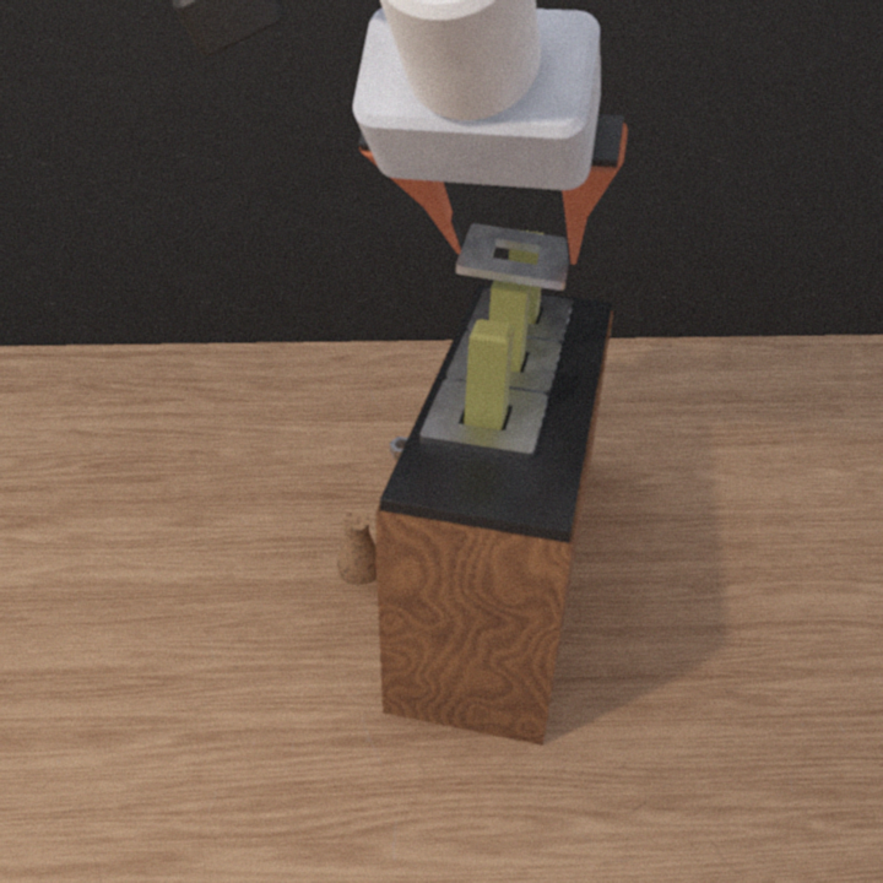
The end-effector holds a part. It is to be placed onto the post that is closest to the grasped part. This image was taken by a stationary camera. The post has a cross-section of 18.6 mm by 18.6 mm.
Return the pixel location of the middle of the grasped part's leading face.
[515, 259]
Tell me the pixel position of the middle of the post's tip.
[512, 278]
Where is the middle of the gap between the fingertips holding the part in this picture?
[516, 256]
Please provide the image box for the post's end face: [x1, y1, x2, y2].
[496, 270, 528, 285]
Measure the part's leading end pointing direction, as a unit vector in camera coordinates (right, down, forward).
[-0.09, 0.80, 0.59]
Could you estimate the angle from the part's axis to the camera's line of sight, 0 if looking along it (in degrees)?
65 deg
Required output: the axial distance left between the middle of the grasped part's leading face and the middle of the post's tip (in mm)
7.3 mm
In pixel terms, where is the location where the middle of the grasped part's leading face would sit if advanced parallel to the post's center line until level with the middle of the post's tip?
[514, 272]
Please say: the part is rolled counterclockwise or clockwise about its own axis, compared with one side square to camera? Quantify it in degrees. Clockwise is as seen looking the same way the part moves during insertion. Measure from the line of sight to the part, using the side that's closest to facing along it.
Clockwise, 3 deg
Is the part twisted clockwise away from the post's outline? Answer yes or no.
No
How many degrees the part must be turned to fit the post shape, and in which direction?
3° clockwise
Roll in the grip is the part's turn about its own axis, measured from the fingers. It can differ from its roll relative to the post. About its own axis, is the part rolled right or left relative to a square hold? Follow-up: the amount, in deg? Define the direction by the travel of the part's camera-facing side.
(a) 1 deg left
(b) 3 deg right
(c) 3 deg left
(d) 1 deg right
b
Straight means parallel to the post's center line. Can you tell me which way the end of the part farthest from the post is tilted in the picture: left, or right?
Right
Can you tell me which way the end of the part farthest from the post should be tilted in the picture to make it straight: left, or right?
Left
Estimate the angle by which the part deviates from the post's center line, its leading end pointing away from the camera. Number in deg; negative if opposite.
+1
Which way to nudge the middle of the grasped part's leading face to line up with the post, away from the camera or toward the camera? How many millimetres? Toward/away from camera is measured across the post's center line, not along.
Toward, 7.5 mm
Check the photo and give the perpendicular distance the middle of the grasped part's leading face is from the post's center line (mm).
7.6 mm
